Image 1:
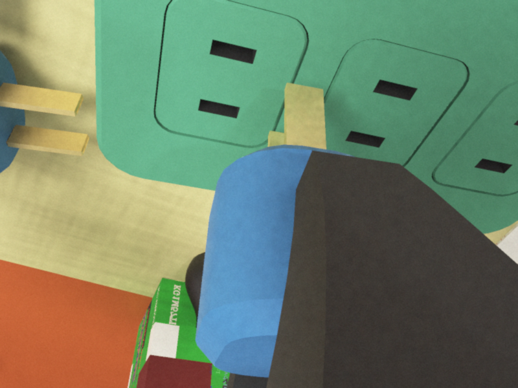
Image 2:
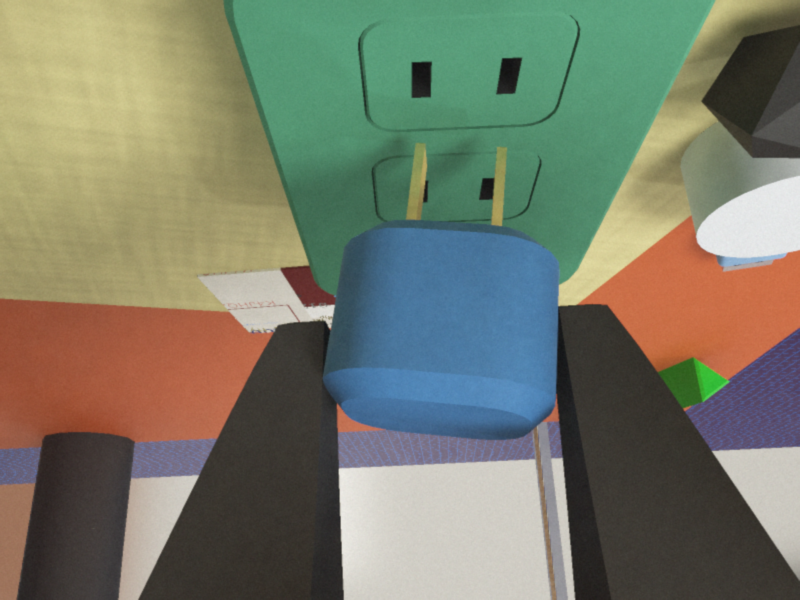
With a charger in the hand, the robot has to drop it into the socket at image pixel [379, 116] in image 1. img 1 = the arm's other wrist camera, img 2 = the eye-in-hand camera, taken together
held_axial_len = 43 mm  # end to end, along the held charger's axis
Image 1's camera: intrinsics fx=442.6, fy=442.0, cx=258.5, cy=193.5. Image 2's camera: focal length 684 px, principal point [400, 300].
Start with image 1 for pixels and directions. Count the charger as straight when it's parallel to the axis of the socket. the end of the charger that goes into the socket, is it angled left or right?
right
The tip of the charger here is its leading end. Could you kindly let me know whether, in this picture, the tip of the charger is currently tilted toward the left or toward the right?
The tip is tilted toward the right.
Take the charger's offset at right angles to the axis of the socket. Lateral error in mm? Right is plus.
-15 mm
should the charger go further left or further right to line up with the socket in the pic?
further right
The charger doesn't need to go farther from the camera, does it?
Yes, it does.
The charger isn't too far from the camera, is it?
No, it isn't.
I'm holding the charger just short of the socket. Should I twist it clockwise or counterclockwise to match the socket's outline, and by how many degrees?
Clockwise, 3 degrees.
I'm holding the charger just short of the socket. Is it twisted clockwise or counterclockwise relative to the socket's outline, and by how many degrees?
Counterclockwise, 3 degrees.
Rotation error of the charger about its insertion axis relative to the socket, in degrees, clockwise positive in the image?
-3
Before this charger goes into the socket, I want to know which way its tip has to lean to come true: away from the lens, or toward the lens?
Away from the lens
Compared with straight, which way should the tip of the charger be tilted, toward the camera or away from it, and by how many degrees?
Away from the camera, 7°
